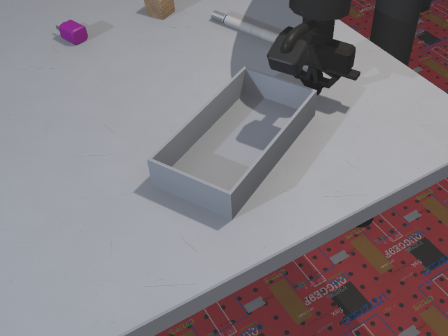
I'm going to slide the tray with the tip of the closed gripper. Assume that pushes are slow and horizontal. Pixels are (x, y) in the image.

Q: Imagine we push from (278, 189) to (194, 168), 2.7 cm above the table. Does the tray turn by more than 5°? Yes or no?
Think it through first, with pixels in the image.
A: In the image, it goes mostly left.
The center of mass is at (239, 139). Projected to the push's height, it's at (238, 131).
The push's line passes below the center of mass.
Pushing left, below the center of mass, turns it clockwise.
Answer: Yes
